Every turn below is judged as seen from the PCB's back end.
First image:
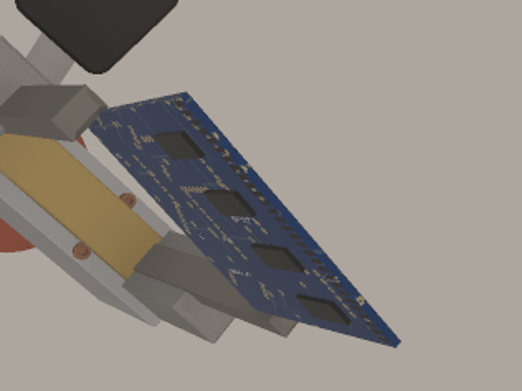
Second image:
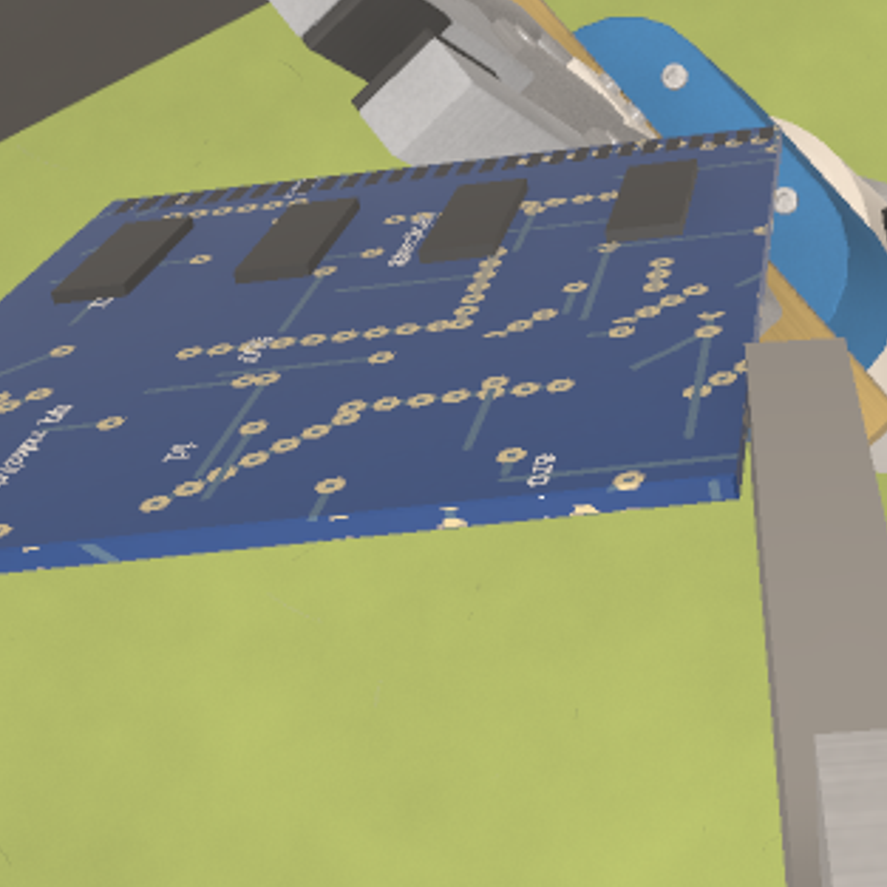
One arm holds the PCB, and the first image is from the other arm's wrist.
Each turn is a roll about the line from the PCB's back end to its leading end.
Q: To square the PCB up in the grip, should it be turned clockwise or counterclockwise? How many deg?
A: clockwise, 5°

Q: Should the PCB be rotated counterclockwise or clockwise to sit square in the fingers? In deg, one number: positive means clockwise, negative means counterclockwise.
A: 5

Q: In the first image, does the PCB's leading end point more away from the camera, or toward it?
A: toward
